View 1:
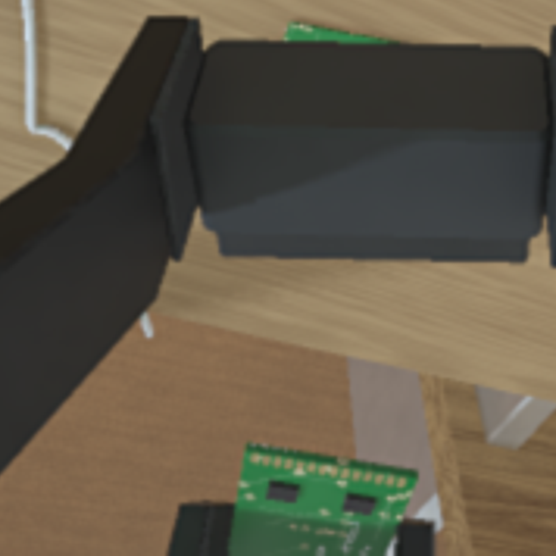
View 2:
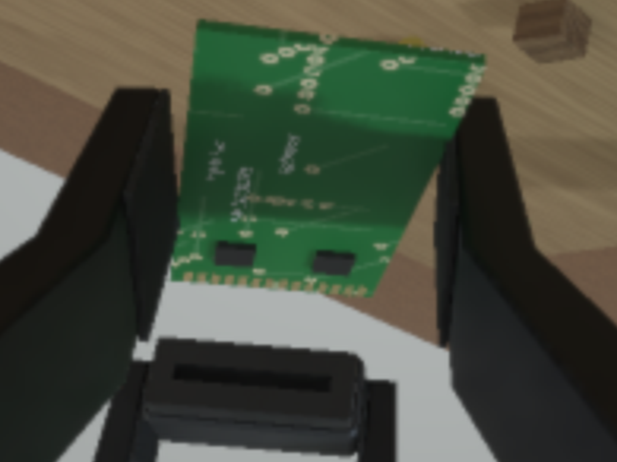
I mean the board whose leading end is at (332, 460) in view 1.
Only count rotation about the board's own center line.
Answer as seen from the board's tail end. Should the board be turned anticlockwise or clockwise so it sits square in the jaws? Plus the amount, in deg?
0°
